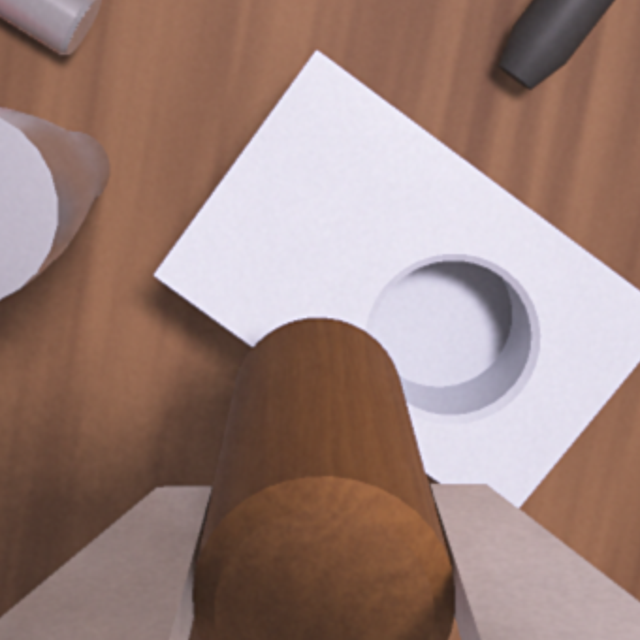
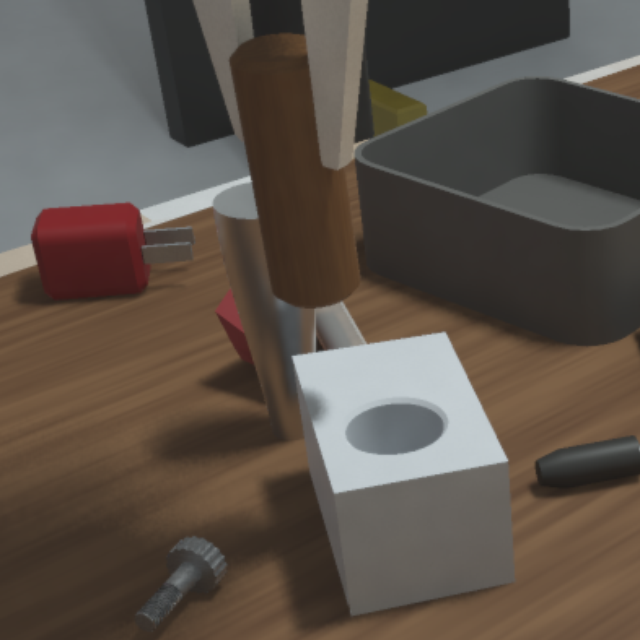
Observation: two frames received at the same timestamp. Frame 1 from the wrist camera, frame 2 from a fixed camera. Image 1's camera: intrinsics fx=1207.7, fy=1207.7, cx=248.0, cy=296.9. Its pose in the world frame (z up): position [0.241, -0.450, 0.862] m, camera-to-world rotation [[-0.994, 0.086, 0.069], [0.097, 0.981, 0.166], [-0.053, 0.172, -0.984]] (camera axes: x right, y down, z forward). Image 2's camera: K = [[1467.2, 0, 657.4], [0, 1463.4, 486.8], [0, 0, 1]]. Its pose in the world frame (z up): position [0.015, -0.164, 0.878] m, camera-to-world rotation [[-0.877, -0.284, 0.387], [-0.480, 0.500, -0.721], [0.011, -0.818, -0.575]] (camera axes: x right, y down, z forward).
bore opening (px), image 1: [452, 340]
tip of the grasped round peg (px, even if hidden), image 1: [317, 394]
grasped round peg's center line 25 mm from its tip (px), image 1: [319, 459]
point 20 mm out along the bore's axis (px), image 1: [468, 369]
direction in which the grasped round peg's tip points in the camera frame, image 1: [0.05, -0.21, 0.98]
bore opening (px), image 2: [394, 425]
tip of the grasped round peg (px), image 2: [317, 290]
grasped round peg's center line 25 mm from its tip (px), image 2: [302, 198]
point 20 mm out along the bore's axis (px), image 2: [387, 357]
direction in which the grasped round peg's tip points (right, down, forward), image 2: [0.01, 0.80, 0.60]
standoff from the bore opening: 32.3 mm
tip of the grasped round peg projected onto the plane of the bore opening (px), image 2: [332, 401]
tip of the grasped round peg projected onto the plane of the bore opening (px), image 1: [317, 342]

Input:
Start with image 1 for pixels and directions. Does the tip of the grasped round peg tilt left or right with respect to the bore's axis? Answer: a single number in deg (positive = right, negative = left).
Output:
0

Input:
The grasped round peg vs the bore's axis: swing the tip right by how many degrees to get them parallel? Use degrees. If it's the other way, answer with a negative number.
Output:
0

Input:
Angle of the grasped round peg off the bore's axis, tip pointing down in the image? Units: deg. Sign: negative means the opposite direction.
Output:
-2

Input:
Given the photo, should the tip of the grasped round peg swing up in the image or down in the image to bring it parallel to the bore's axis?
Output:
down

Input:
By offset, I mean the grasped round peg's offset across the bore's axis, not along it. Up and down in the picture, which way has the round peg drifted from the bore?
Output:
Down

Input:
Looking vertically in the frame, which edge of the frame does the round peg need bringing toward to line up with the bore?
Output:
The top edge

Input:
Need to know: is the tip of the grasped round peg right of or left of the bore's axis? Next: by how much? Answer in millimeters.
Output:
21.0 mm left

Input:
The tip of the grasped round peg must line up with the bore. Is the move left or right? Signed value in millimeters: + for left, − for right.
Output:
-21.0
